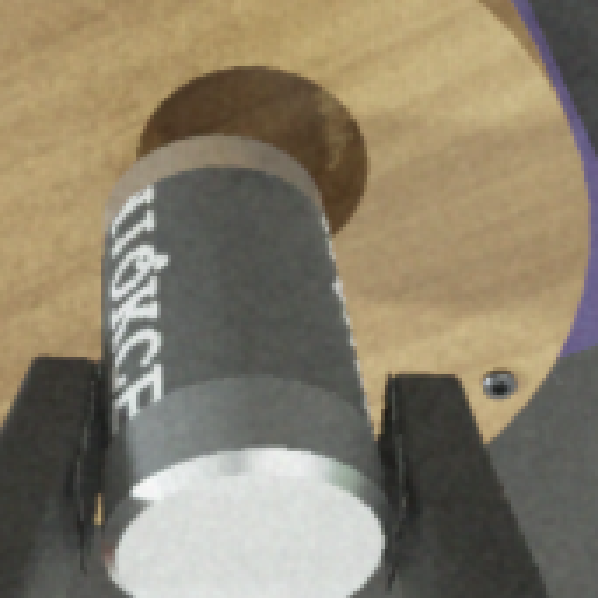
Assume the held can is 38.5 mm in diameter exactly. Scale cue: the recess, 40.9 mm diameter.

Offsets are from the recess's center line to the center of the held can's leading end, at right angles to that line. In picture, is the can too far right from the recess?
No

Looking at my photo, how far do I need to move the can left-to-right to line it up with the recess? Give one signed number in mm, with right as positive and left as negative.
+6.2 mm

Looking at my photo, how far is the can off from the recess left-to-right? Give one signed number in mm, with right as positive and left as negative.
-6.2 mm

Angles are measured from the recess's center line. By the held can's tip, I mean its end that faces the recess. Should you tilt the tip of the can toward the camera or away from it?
away

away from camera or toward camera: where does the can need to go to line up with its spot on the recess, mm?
toward camera, 7.1 mm

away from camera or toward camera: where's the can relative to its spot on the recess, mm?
away from camera, 7.1 mm

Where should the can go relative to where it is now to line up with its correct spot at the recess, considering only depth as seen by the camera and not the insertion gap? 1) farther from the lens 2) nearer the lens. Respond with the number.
2

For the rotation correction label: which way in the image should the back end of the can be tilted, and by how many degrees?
Left, 7.1°

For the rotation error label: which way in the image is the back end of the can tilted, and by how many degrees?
Right, 7.1°
